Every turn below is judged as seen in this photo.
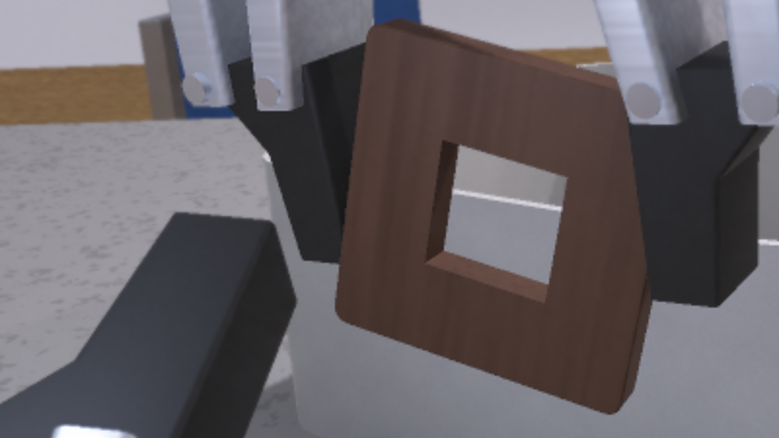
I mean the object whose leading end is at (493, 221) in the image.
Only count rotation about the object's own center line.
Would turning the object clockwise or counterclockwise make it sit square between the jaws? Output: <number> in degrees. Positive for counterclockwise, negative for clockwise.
16
